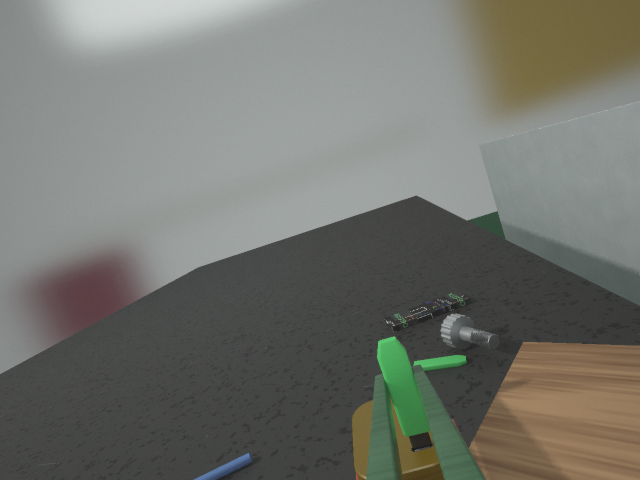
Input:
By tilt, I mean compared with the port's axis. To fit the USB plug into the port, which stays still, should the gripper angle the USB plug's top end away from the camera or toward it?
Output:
Angle the top end 2 degrees away from the camera.

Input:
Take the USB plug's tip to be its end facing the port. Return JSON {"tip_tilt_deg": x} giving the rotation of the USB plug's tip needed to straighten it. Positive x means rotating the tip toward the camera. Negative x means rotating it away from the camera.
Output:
{"tip_tilt_deg": 2}
